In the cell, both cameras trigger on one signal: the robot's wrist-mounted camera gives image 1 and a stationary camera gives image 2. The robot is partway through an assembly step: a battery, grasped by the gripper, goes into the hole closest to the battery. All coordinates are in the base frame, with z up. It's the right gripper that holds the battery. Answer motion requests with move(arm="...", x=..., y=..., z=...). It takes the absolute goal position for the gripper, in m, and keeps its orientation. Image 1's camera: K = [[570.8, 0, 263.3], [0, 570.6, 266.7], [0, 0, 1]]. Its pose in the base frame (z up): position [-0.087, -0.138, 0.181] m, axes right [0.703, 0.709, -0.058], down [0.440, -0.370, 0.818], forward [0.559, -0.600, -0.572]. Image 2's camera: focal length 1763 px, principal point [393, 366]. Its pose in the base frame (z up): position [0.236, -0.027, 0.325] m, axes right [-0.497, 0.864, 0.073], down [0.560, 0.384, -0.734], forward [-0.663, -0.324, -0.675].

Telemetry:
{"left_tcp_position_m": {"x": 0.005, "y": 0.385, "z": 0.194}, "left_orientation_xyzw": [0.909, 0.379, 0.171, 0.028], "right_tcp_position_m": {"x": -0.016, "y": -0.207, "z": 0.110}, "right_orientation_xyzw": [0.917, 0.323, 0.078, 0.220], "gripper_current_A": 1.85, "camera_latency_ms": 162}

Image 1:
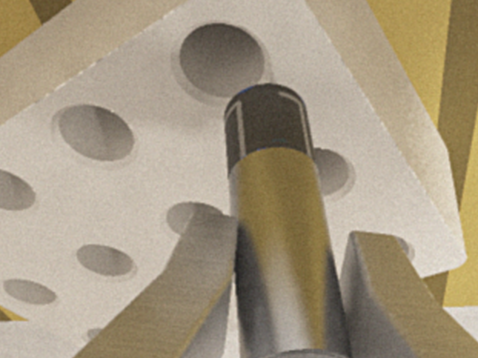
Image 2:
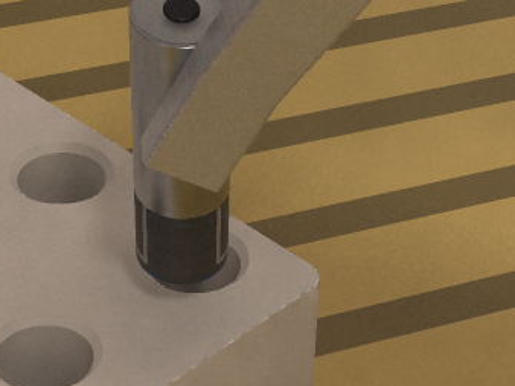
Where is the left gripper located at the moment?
{"x": 0.005, "y": 0.385, "z": 0.194}
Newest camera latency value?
162 ms
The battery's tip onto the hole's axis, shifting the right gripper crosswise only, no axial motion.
move(arm="right", x=-0.028, y=-0.212, z=0.110)
